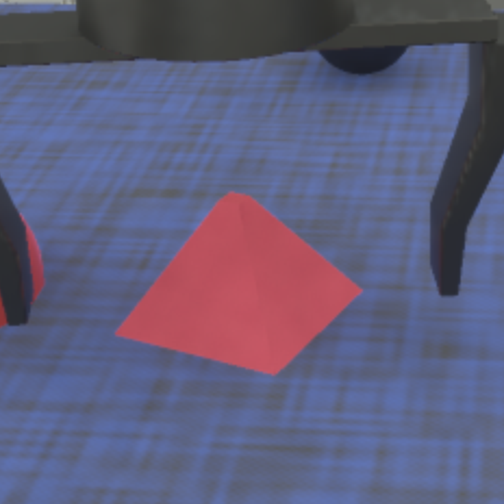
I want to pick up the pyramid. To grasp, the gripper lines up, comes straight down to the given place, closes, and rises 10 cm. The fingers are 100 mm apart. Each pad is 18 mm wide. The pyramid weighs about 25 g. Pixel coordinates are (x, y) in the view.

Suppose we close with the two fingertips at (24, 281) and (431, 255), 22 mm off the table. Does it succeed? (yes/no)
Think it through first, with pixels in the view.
Way in: clear.
The fingers overlap it by 6 mm from their tips.
They meet a corner or a slope.
That's too steep for friction to hold.
Answer: no
